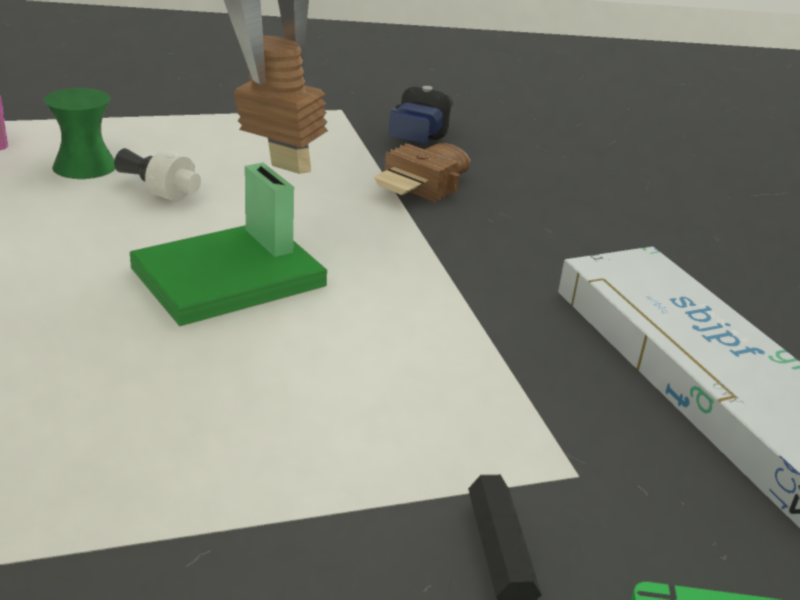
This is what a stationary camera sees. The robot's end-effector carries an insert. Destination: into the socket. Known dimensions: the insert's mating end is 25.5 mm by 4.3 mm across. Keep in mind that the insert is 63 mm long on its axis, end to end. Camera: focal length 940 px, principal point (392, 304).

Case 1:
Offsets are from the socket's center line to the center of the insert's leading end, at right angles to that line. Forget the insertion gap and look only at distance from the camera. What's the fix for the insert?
Move it toward the camera.
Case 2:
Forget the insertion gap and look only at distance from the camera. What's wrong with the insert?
Too far from the camera.
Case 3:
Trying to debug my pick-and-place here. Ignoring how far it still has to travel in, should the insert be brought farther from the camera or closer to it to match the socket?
Closer
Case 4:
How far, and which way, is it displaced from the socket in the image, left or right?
9.3 mm right
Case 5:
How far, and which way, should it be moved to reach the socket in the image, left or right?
9.3 mm left
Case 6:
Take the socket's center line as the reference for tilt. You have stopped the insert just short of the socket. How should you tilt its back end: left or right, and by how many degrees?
Right, 7°
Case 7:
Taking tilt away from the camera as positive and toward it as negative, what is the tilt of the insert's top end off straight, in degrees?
-4°
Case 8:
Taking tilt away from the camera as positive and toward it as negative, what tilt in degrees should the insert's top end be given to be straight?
+4°
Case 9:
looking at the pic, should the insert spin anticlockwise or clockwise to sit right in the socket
clockwise
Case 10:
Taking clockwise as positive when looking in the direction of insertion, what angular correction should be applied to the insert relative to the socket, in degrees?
22°
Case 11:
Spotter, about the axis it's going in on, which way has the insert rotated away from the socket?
Counterclockwise
